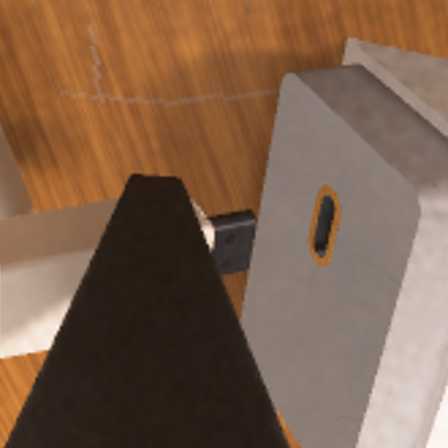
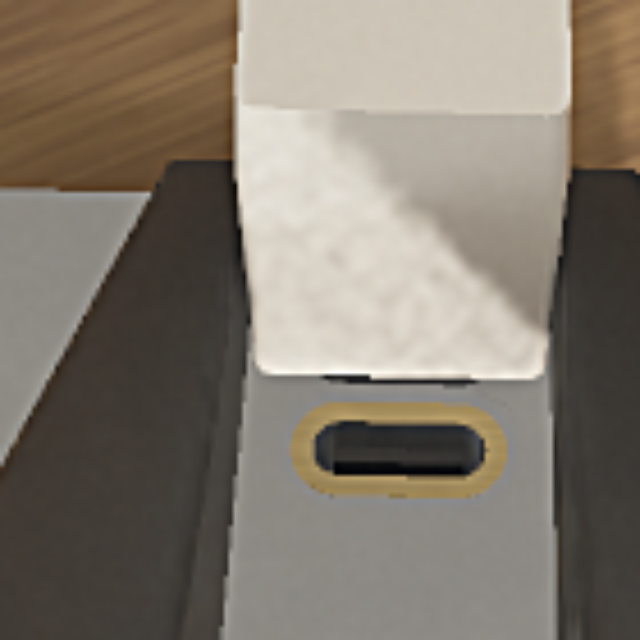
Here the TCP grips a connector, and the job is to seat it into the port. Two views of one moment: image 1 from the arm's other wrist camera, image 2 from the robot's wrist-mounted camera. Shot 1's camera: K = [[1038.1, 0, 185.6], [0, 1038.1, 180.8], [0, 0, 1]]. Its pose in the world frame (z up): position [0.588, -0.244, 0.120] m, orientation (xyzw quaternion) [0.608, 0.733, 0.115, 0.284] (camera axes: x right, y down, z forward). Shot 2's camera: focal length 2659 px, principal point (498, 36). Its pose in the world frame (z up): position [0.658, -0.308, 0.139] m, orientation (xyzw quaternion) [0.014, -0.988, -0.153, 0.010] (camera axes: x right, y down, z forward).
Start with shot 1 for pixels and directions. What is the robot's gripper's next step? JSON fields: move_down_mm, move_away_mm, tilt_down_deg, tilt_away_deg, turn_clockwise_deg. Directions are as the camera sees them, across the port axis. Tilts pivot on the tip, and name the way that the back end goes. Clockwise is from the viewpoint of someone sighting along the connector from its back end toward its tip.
{"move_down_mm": 0.2, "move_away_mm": -0.1, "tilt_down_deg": 0, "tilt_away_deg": 0, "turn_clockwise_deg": 0}
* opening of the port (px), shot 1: (324, 226)
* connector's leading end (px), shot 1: (248, 240)
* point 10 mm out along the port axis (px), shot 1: (250, 241)
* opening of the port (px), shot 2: (399, 449)
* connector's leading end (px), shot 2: (401, 361)
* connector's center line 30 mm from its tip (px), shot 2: (405, 24)
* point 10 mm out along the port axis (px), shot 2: (399, 365)
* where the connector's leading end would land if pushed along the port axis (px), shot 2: (400, 446)
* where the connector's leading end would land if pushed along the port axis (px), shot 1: (323, 224)
